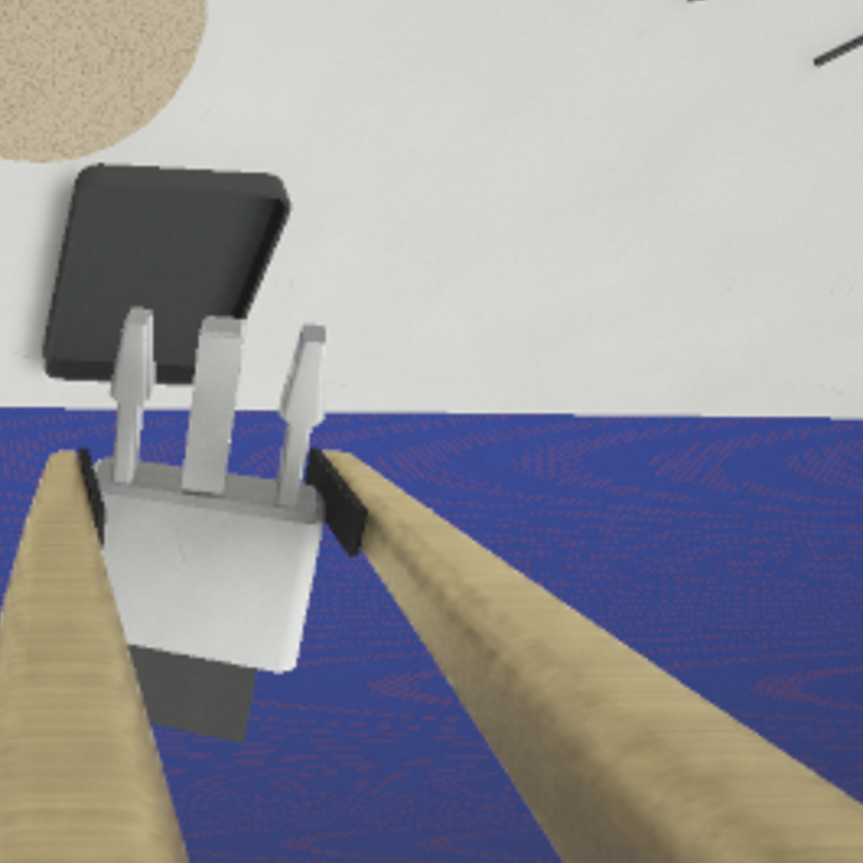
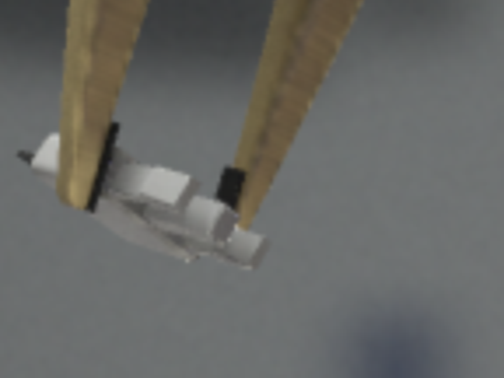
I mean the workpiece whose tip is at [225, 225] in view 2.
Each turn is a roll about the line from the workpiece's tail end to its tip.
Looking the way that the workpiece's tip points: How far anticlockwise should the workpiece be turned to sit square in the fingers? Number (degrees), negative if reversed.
-18
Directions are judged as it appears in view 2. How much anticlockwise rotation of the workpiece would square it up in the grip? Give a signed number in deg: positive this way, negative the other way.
18
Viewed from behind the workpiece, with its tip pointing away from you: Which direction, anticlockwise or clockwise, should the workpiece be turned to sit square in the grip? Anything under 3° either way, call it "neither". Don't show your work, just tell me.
Clockwise
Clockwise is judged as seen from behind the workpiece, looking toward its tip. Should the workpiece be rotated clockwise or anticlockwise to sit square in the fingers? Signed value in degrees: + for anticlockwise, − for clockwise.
-18
